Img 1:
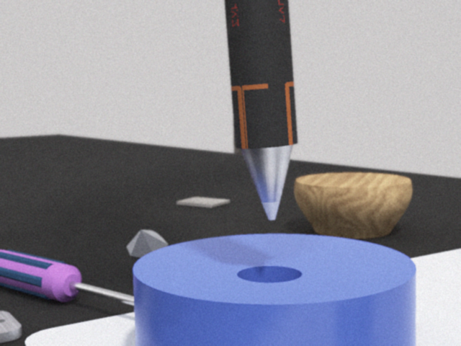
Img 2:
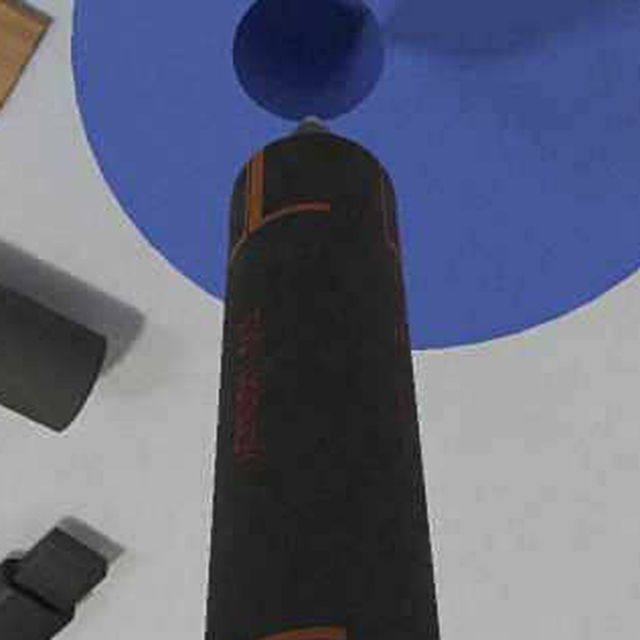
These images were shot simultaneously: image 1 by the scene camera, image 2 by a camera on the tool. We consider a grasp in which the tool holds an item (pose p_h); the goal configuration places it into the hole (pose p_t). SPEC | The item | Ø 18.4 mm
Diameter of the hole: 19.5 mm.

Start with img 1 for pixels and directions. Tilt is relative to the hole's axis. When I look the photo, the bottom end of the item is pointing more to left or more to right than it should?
right
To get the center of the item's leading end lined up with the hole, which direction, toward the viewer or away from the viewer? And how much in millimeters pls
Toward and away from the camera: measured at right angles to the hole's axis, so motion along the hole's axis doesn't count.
0 mm
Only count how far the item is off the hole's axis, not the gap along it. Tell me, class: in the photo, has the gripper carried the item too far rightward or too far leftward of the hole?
It has carried it too far rightward.
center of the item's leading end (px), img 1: (272, 219)
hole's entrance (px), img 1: (269, 273)
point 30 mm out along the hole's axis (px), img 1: (268, 174)
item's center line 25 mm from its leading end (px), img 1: (266, 135)
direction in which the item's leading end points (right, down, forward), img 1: [0.08, 0.99, 0.11]
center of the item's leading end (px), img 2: (311, 122)
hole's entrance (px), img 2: (308, 53)
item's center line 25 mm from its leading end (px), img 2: (313, 220)
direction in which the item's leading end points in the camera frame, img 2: [0.00, -0.59, 0.81]
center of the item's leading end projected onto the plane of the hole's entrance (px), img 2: (309, 60)
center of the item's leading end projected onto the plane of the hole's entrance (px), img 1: (272, 273)
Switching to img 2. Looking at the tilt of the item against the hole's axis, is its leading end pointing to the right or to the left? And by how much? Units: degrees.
0°
